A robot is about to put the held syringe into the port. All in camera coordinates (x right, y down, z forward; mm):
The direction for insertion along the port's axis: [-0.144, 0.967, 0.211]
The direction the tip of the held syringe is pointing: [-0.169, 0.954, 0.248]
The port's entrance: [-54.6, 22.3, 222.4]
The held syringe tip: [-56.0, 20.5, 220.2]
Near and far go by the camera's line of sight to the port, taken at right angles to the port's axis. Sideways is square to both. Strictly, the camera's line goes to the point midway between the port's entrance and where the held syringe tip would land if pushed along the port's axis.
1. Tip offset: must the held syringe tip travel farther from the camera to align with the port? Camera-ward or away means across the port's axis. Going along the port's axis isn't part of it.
yes
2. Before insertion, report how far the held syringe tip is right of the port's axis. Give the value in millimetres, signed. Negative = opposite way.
-2.0
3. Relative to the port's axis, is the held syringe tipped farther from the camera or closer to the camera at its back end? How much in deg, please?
3° closer
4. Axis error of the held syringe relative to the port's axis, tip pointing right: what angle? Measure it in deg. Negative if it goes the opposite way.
-1
